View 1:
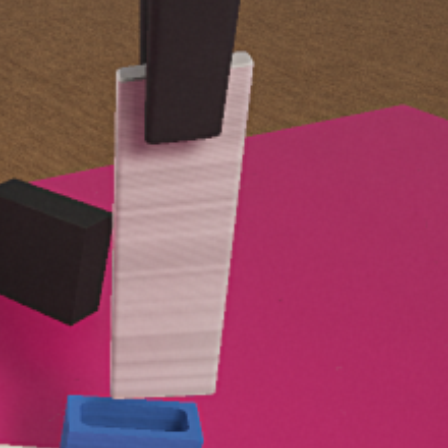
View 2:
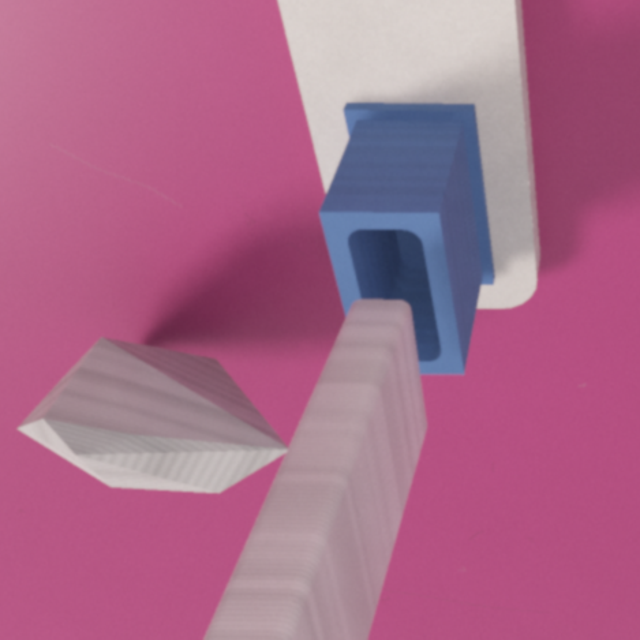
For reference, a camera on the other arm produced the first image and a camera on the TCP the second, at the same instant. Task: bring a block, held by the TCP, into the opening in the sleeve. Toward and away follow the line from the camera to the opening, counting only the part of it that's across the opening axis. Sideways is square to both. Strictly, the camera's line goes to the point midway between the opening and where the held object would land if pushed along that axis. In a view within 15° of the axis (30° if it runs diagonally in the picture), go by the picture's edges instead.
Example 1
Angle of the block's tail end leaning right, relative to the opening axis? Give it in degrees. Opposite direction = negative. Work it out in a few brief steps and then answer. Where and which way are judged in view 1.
Tip at [161, 388]
50 mm back along its center line: [173, 214]
If it were straight, that would be at [203, 213]
The difference has a component of 29.8 px left
At about 4.36 px/mm, that's 29.8 / 4.36 = 6.8 mm
Its tail end leans asin(6.8 / 50) = 8° that way, so its tip points right
Answer: -8

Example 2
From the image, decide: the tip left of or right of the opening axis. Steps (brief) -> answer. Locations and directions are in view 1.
Tip at [161, 388], opening at [133, 416]
Gap along the axis ≈ 9.9 mm
Pushed straight in, it lands at [154, 417]
Its miss has a component of 20.1 px right
Scale that way ≈ 3.64 px/mm
Offset = 20.1 / 3.64 = 5.5 mm
Answer: right
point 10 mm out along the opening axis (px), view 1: [140, 387]
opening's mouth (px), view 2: [396, 299]
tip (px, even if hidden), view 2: [391, 367]
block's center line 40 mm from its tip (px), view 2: [320, 568]
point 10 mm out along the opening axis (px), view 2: [384, 343]
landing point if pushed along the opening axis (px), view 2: [403, 323]

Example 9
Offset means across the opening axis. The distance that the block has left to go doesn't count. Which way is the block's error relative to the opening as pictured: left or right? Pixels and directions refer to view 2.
Right

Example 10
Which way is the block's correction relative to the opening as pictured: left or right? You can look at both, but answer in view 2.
Left
